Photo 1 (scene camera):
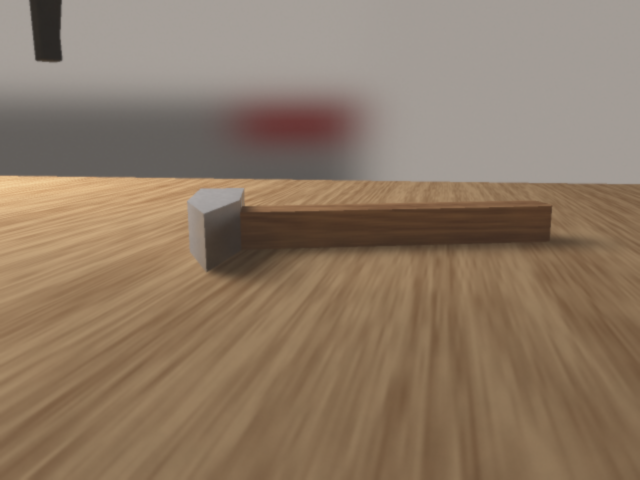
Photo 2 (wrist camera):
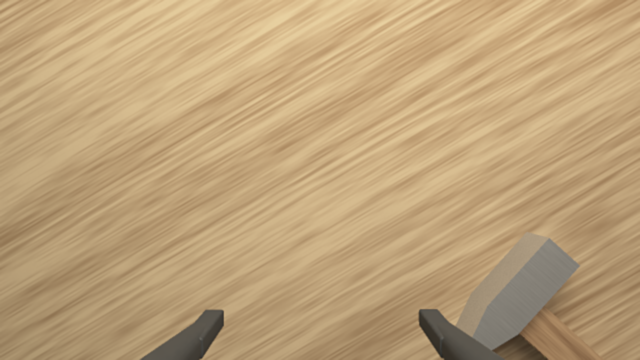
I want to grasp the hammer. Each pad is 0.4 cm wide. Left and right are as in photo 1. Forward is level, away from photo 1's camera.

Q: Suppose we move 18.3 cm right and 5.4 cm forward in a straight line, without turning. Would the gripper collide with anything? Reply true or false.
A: false
